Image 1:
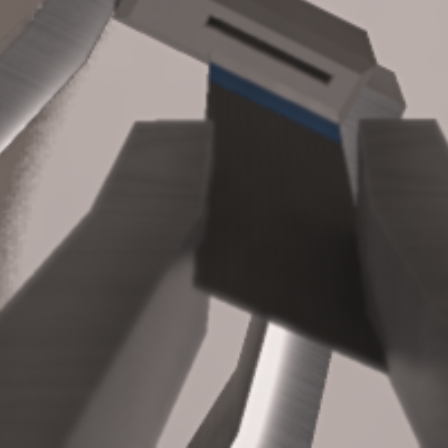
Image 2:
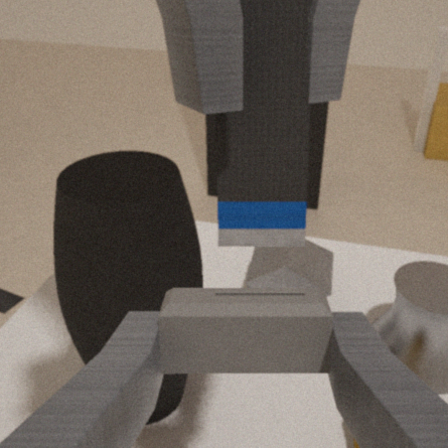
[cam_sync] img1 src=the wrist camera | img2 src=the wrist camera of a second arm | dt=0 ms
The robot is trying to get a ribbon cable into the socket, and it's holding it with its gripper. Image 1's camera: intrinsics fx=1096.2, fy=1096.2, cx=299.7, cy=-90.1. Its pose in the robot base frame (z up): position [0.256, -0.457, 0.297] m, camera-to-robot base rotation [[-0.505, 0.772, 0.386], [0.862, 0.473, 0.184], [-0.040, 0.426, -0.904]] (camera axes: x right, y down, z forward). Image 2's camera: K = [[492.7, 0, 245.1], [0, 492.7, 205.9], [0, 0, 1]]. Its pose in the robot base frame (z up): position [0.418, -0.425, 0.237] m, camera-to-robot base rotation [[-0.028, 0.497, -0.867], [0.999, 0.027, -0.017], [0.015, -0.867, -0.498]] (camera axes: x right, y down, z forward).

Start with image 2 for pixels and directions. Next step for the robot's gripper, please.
It's lined up and straight, so push it straight in.
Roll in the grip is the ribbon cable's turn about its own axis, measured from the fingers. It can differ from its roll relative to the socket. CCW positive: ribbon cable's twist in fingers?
-29°
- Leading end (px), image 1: (273, 82)
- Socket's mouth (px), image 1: (269, 50)
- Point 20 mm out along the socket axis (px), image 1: (274, 108)
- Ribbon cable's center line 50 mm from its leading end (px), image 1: (290, 305)
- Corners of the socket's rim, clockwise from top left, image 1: (210, 15), (332, 76), (327, 84), (205, 24)
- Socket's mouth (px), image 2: (260, 293)
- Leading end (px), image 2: (261, 246)
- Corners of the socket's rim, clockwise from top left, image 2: (216, 291), (303, 291), (304, 294), (215, 294)
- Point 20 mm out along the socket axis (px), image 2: (260, 207)
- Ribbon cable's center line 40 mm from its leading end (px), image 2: (263, 51)
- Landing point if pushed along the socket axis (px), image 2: (261, 293)
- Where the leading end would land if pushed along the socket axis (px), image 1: (271, 51)
